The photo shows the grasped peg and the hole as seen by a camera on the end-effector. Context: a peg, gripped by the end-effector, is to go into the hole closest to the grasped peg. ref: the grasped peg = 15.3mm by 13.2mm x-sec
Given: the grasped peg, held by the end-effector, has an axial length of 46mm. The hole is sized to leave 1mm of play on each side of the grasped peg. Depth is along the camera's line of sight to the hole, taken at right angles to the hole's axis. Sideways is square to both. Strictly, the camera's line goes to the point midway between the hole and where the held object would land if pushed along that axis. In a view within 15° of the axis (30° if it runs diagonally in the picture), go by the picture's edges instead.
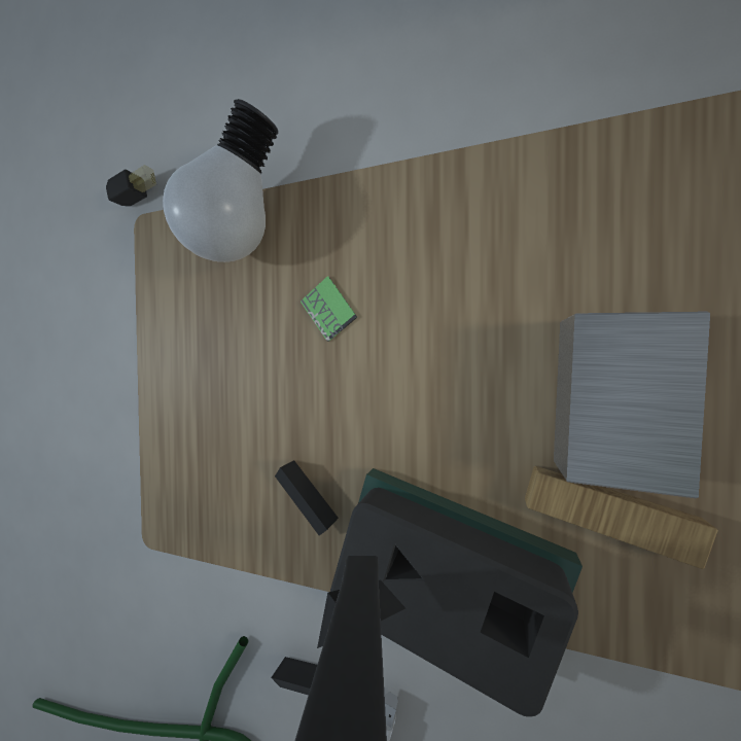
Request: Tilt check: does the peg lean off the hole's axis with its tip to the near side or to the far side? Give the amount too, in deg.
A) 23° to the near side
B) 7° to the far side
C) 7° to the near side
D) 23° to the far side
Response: D
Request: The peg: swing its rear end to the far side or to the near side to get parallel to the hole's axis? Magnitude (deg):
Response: Far side, 23°
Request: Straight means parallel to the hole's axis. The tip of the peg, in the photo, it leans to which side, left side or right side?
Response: right
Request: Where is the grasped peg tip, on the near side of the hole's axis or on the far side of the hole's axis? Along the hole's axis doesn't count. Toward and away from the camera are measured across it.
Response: Far side
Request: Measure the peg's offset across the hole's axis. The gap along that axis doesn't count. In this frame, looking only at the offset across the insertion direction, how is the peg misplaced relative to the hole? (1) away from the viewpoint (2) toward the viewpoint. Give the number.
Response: 1
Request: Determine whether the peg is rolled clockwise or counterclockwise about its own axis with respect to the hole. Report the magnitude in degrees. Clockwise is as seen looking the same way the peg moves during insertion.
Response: Counterclockwise, 17°
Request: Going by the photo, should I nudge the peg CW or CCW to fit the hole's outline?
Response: Nudge it 17° CW.
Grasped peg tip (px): x=387, y=602
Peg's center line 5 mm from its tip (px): x=382, y=604
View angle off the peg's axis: 23°
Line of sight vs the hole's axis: 36°
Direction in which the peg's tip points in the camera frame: [0.39, 0.43, 0.81]
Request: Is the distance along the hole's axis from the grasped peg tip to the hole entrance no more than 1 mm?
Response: No
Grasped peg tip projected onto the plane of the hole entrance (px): x=396, y=581
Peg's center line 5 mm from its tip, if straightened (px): x=383, y=611
